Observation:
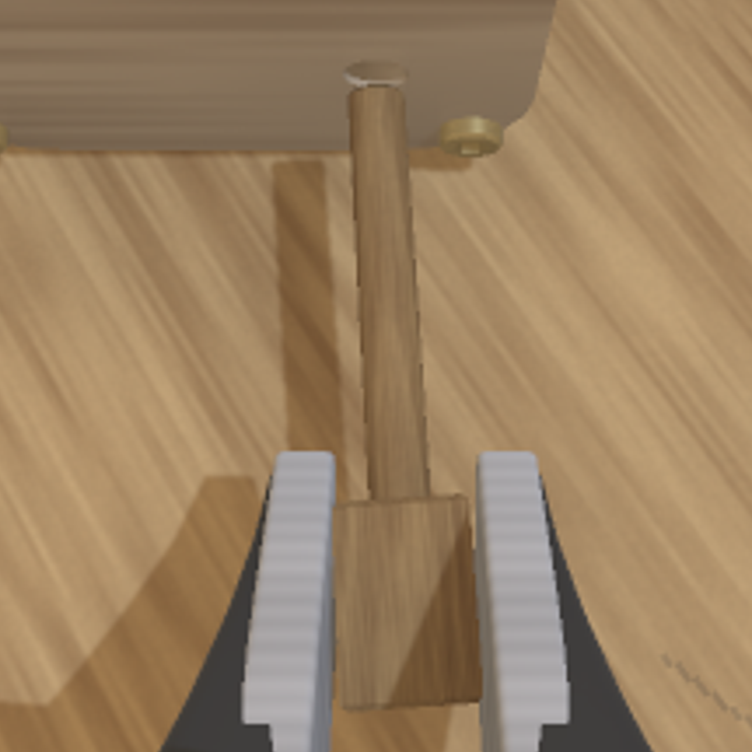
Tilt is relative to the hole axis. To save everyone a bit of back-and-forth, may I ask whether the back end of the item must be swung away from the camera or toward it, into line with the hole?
Toward
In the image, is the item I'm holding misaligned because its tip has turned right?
No
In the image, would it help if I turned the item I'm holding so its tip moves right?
Yes
